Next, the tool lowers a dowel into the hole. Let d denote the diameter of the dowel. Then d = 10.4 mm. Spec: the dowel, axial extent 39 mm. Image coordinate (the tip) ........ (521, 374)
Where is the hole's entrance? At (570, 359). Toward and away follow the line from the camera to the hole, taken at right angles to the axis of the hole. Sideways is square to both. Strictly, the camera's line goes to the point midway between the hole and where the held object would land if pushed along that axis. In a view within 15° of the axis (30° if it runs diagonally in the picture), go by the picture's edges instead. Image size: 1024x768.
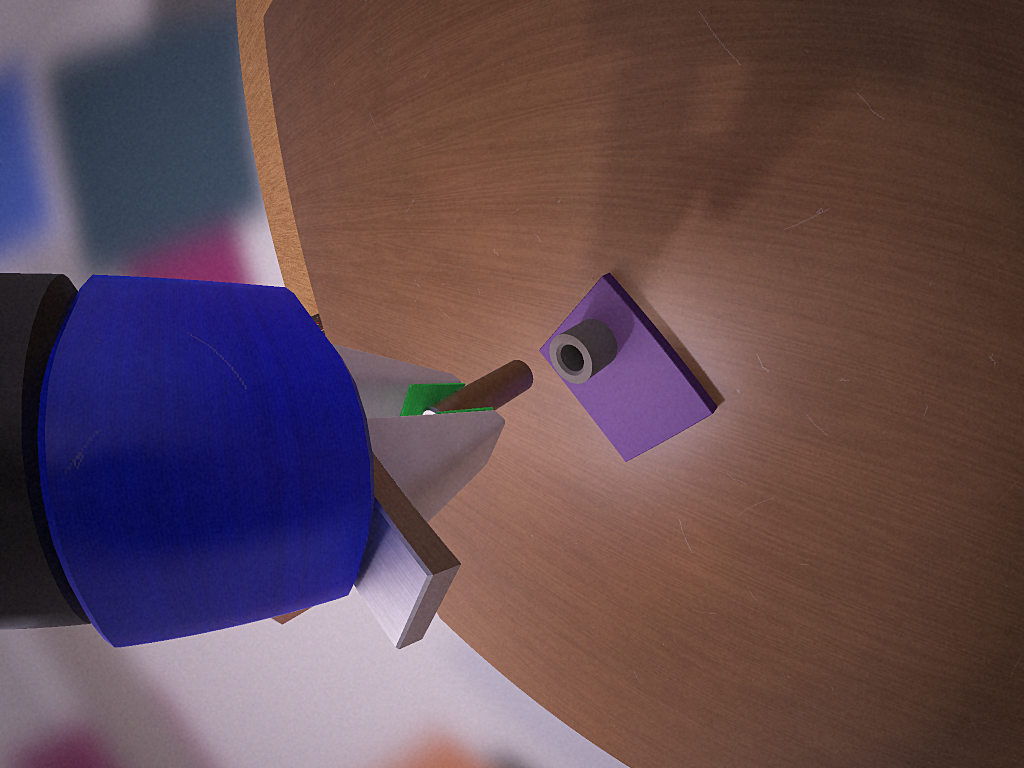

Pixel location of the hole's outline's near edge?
(579, 354)
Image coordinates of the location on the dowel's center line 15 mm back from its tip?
(491, 391)
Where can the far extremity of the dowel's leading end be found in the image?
(513, 379)
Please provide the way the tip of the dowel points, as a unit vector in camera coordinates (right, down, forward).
[0.62, -0.34, 0.71]
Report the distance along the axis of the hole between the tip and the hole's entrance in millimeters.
24.1 mm
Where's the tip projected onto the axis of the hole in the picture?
(524, 388)
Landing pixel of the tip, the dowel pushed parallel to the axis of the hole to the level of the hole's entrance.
(567, 346)
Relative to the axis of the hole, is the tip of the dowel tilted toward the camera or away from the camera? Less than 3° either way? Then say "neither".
away
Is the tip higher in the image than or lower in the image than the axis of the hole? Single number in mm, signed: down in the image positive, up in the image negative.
-4.5
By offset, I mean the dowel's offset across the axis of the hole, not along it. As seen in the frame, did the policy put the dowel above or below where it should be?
Above
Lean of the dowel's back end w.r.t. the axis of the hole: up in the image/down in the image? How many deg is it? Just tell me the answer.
up, 0.3°
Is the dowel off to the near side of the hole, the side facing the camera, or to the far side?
near
